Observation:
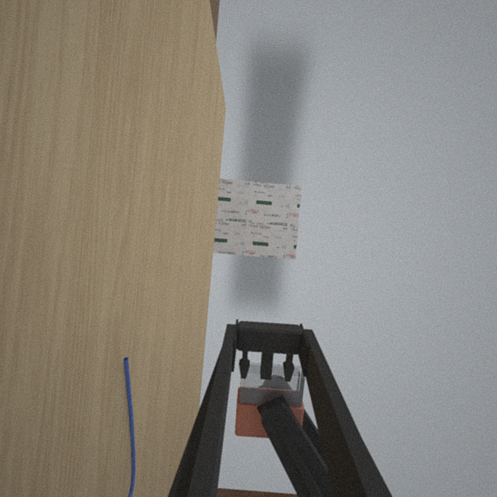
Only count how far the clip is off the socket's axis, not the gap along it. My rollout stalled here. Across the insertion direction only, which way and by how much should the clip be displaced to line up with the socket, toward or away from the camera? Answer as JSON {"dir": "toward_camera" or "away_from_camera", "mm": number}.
{"dir": "away_from_camera", "mm": 6.4}
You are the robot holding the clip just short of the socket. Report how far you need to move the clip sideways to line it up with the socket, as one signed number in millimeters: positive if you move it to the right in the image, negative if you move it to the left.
+3.8 mm
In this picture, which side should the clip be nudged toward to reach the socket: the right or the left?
It should be nudged toward the right.
